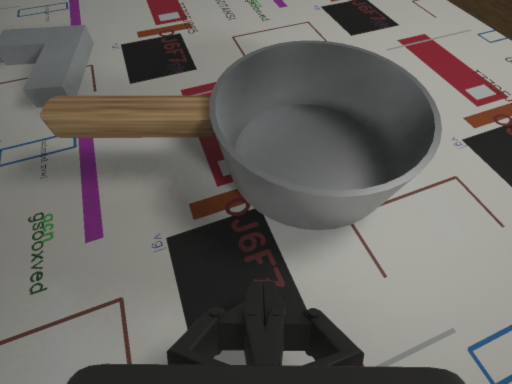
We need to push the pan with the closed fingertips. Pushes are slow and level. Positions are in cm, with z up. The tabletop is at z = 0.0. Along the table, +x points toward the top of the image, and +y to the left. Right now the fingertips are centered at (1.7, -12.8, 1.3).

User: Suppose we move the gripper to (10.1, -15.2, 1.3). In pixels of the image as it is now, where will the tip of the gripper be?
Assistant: (296, 163)

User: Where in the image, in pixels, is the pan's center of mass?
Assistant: (303, 140)

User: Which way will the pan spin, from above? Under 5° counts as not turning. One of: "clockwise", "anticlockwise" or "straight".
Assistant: straight

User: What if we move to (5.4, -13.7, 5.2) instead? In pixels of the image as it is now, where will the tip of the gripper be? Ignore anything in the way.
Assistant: (283, 188)

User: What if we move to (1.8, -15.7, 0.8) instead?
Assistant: (318, 293)

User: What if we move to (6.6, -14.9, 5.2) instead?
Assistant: (307, 167)
